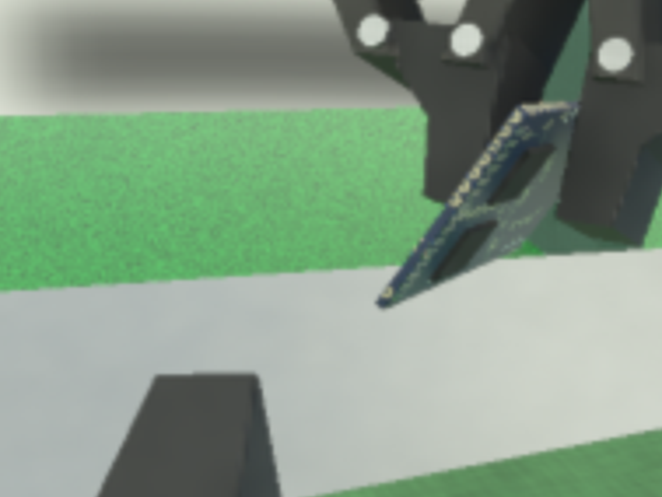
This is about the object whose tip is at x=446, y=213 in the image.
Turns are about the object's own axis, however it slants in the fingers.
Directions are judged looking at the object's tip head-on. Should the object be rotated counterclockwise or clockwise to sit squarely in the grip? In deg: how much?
Counterclockwise, 31°
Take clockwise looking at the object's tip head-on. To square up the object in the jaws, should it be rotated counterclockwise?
Yes
